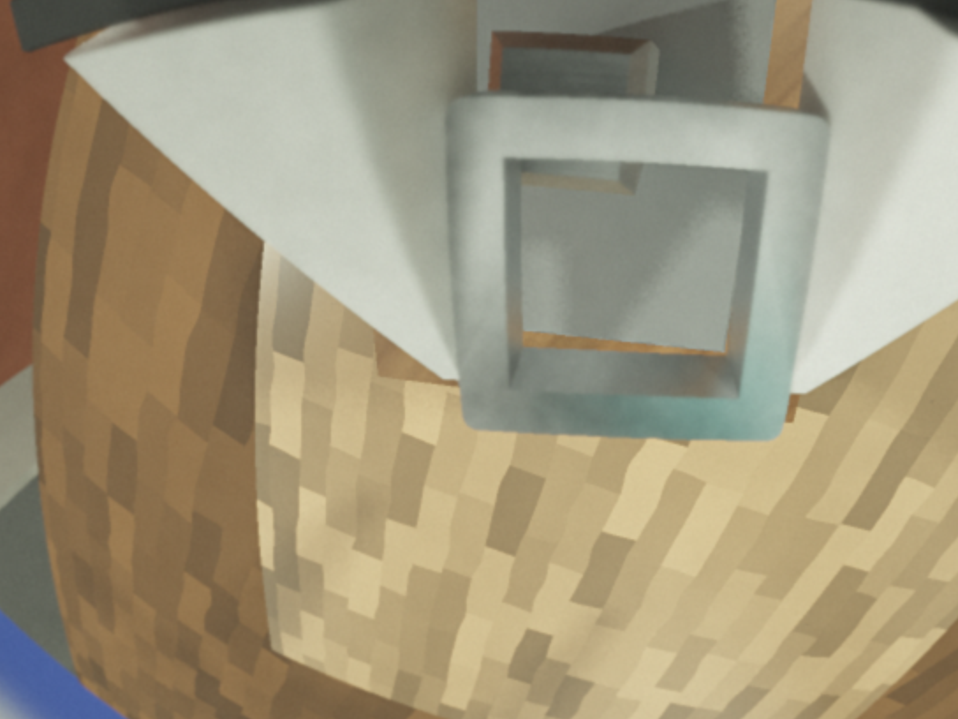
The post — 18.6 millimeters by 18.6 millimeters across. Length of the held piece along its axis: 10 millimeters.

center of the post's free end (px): (560, 113)
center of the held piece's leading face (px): (630, 253)
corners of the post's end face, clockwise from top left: (502, 47), (630, 54), (618, 180), (495, 170)
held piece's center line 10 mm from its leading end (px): (629, 285)
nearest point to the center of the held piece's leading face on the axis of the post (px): (555, 115)
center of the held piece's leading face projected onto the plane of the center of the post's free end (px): (631, 246)
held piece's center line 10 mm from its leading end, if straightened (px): (623, 283)
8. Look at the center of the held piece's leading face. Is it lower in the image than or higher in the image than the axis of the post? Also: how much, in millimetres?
lower, 16.0 mm
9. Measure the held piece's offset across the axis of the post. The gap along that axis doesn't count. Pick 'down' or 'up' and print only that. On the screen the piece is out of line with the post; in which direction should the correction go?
up
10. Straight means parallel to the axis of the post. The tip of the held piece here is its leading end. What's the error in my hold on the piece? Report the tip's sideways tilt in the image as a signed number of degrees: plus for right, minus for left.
-4°
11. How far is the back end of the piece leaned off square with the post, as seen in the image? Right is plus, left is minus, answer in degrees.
4°
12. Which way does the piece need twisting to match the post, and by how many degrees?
Clockwise, 2°
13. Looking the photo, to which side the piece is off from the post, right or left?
Right
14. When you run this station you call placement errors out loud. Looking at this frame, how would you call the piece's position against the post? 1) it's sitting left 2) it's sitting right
2
